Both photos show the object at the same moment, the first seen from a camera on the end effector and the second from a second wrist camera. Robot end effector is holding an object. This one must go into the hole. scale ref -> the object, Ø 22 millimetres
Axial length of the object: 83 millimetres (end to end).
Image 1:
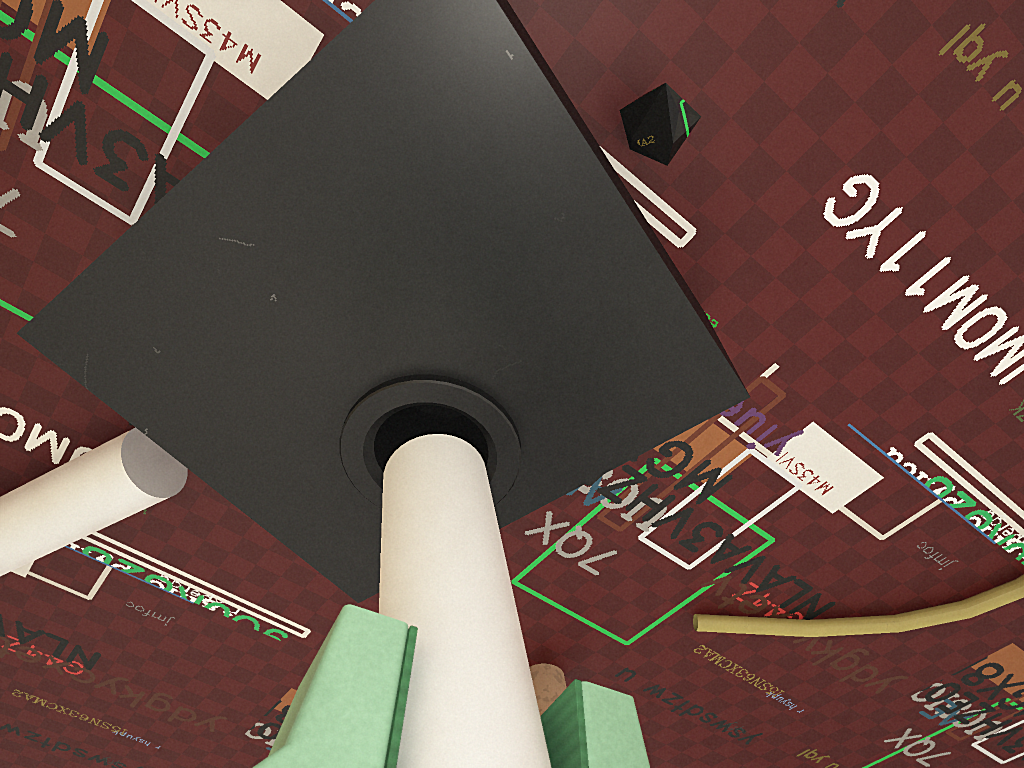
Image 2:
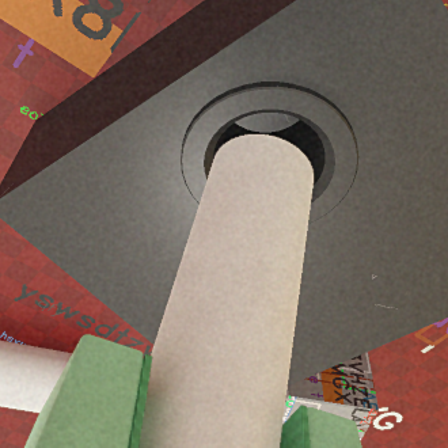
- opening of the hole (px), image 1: (430, 458)
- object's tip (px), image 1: (435, 478)
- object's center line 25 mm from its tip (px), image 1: (442, 556)
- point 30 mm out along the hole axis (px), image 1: (411, 562)
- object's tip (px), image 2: (262, 173)
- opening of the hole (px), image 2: (269, 165)
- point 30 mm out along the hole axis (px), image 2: (273, 261)
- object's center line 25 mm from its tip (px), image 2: (242, 264)
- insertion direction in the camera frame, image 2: [0.01, -0.54, 0.84]
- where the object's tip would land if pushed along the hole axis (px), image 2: (262, 160)
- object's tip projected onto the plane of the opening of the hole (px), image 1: (437, 463)
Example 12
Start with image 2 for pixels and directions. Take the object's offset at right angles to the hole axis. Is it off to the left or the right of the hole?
left
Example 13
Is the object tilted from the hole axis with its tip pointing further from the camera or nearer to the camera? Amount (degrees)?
5.7° nearer
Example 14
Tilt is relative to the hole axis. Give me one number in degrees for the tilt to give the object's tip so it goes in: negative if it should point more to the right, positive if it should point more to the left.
+9.9°
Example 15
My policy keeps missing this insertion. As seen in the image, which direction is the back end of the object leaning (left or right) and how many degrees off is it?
Left, 9.9 degrees
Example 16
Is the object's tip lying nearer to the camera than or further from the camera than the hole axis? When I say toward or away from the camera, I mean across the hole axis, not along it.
nearer
